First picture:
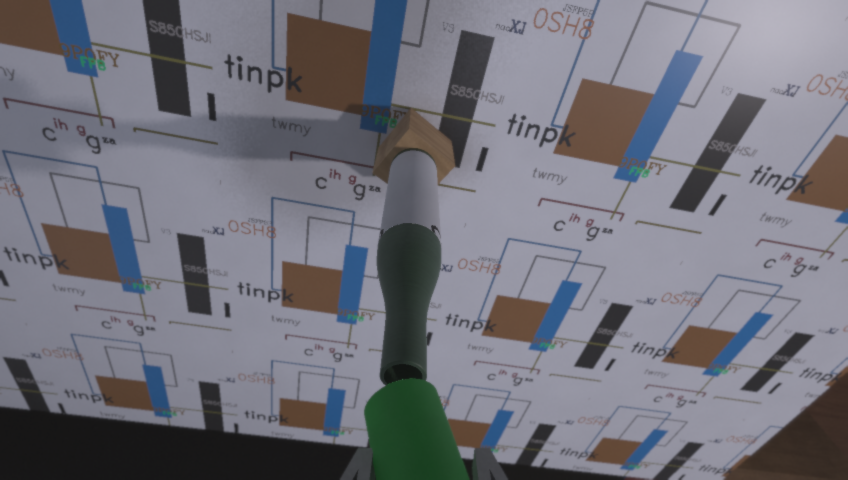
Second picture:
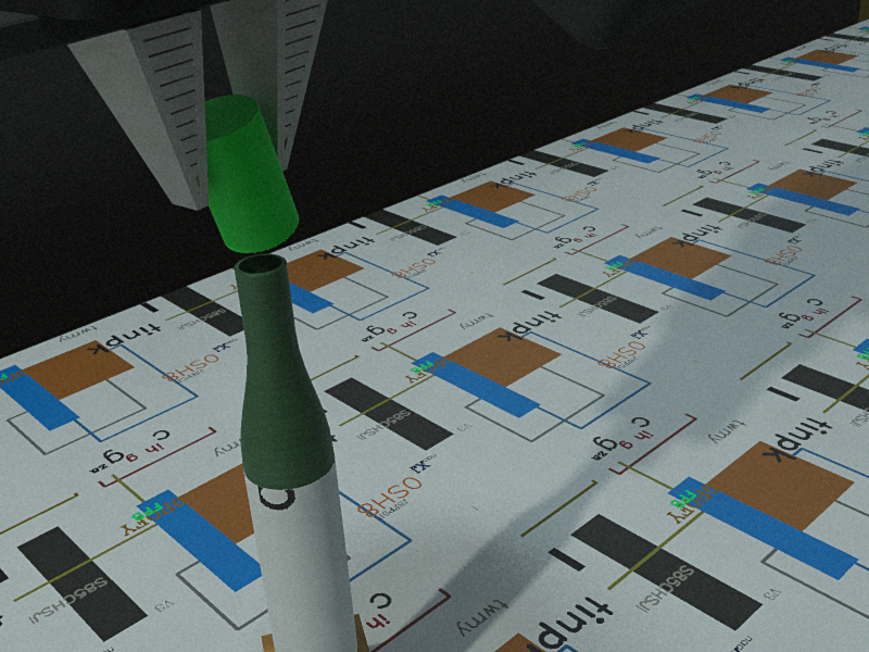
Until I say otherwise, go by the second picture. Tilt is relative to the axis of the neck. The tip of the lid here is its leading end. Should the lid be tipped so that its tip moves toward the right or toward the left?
Its tip should move toward the left.
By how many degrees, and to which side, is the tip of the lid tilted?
11.3° to the right
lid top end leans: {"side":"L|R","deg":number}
{"side":"L","deg":11.3}
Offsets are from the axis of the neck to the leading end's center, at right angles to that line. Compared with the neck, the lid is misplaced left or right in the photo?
Right
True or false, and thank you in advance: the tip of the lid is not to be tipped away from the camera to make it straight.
True
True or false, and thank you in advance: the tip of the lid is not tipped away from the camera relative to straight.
False
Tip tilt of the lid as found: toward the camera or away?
As found, the tip is tilted 11.2° away from the camera.
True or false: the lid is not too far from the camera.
True
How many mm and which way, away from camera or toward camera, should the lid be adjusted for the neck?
1.7 mm away from the camera.
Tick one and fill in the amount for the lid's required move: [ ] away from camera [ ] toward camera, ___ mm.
Away from camera, 1.7 mm
